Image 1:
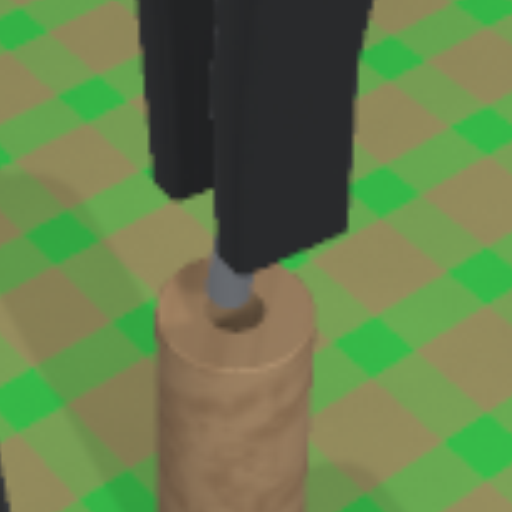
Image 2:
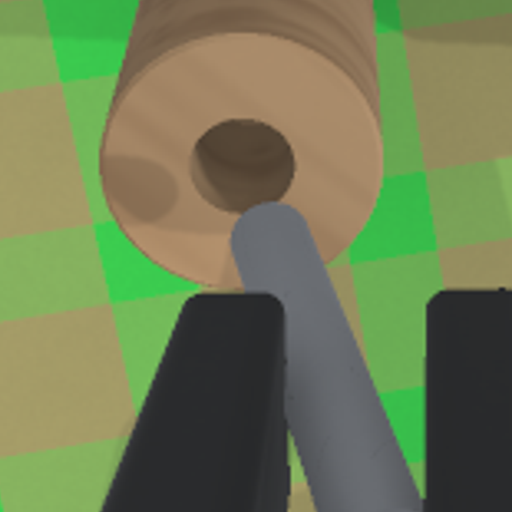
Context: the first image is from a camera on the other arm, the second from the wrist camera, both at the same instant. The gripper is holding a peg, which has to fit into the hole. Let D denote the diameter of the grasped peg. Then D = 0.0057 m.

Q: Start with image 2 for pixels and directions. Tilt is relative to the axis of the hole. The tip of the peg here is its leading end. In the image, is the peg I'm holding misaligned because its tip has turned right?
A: No
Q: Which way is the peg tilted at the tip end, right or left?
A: Left
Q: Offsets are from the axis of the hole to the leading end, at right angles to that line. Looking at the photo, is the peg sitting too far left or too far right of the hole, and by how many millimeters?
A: Too far right, 2 mm
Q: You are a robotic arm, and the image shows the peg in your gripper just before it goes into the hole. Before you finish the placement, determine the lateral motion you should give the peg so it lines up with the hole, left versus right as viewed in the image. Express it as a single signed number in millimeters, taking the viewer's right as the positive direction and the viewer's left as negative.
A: -2 mm
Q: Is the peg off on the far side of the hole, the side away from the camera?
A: Yes
